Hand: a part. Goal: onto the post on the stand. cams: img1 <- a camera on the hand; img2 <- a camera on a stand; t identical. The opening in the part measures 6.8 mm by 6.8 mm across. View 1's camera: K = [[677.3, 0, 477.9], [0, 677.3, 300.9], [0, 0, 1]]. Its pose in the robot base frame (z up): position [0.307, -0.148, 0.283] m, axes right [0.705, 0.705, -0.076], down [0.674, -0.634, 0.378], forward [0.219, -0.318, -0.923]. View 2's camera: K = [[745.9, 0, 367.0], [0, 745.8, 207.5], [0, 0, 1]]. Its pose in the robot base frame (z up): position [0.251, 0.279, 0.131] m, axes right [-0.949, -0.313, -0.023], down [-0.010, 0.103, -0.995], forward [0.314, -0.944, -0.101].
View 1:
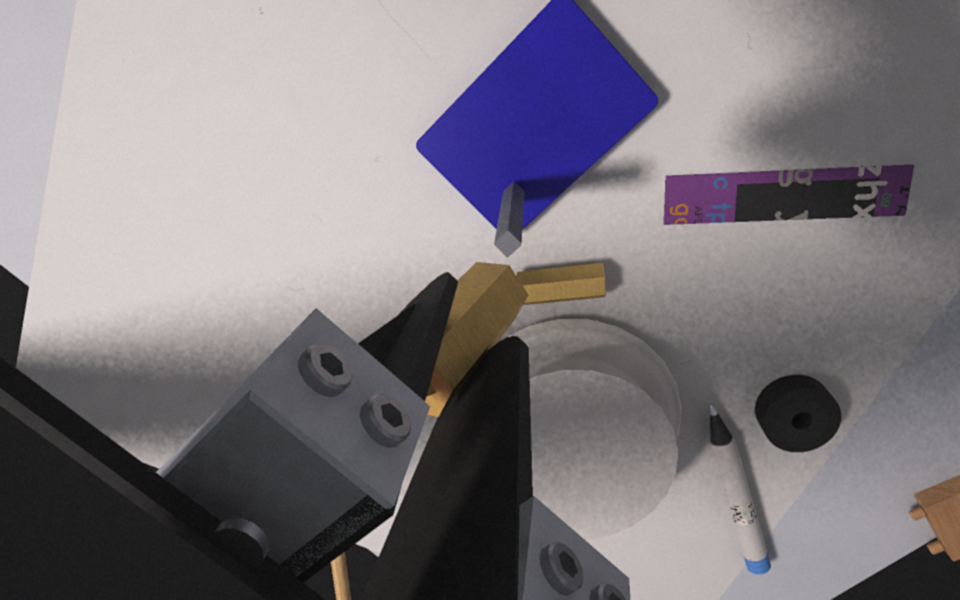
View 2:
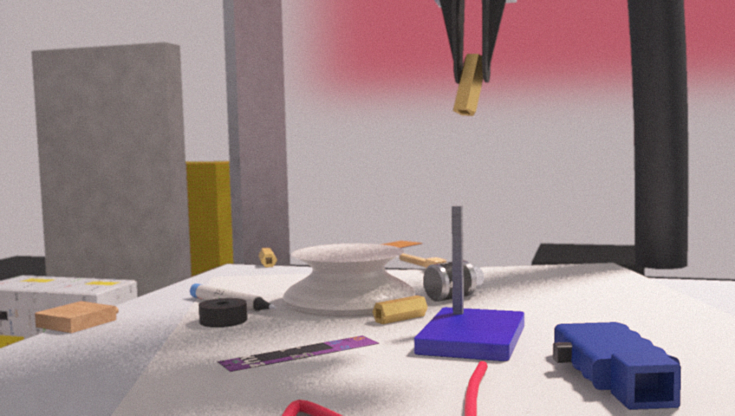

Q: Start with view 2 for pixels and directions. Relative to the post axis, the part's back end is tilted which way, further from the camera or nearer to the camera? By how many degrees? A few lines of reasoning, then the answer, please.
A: If it were straight, the part would be seen about 91° from end-on
It's seen about 109° from end-on
Its back end leans 109 - 91 = 18° further from the camera, so its leading end points nearer to the camera
Final answer: Further, 18 degrees
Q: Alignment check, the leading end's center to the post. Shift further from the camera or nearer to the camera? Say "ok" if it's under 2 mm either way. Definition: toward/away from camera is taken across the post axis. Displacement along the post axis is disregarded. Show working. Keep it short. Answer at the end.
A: View 2: leading end at (463, 111), post at (457, 205)
View 1: leading end at (496, 290), post at (507, 244)
Let g be the gap along the axis, d the offset away from view 2's camera, and s the offset to the right in view 2
s ≈ 5.0 mm
In view 2 it looks 59.3 mm out along the axis: 0.99 g + 0.1 d = 59.3
In view 1 it looks 10.5 mm out along the axis: 0.3 g + 0.84 d - 0.45 s = 10.5
Solving: g = 60.6 mm, d = -6.4 mm
Final answer: Further
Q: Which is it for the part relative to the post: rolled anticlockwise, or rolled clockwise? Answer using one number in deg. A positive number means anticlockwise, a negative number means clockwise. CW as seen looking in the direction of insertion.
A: -10
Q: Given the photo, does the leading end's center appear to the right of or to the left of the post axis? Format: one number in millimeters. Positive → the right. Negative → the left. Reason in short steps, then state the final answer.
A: Leading end at (463, 111), post at (457, 205)
Gap along the axis ≈ 60.2 mm
Pushed straight on, it lands at (464, 206)
Its miss has a component of 7.7 px to the right
Scale that way ≈ 1.56 px/mm
Offset = 7.7 / 1.56 = 4.9 mm
Final answer: 4.9
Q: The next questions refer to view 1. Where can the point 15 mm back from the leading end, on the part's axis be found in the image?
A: (466, 323)
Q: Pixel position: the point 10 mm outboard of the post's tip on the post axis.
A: (506, 254)
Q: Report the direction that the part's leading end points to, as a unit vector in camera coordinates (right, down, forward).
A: [0.42, -0.46, 0.78]
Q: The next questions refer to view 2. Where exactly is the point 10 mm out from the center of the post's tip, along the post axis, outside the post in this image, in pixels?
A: (456, 190)
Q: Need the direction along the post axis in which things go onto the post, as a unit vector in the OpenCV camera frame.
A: [0.02, 0.99, 0.10]
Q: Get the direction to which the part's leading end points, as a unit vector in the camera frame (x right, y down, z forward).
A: [-0.24, 0.95, -0.18]
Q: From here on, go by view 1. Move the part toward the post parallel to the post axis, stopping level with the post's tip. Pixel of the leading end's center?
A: (506, 218)
